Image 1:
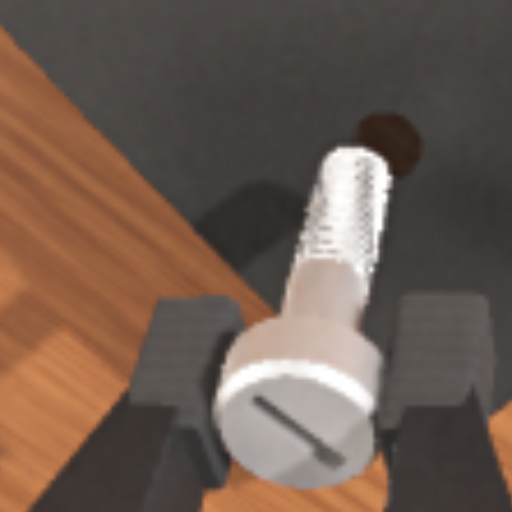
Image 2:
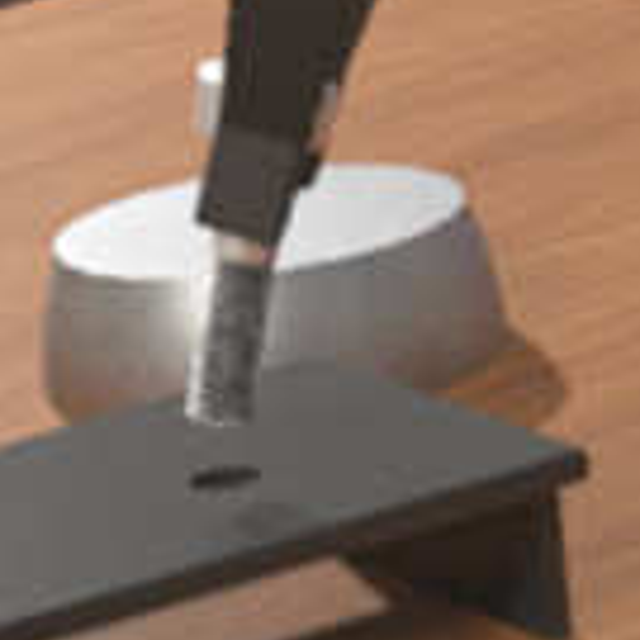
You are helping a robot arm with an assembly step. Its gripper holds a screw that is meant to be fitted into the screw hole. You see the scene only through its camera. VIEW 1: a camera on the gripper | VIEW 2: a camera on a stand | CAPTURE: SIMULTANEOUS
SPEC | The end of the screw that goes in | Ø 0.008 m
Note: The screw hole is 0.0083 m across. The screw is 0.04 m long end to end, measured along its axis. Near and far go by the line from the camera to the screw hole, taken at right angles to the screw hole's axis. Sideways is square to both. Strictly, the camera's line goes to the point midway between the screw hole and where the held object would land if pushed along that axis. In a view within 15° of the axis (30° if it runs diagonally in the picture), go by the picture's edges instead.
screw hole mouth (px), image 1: [386, 147]
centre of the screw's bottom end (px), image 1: [354, 176]
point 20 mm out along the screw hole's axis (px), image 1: [349, 207]
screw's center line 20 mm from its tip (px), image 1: [327, 291]
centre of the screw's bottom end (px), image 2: [220, 419]
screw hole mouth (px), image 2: [224, 477]
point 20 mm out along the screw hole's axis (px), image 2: [203, 309]
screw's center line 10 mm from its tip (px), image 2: [232, 334]
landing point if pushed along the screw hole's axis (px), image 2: [228, 483]
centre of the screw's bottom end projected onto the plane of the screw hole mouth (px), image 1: [368, 154]
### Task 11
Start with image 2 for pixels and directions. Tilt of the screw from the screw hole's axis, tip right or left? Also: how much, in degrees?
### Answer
15° left
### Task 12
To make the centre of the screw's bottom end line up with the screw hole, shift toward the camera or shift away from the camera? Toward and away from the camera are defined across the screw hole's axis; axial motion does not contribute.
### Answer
away
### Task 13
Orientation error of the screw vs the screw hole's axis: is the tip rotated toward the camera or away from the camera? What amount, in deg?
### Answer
1° away
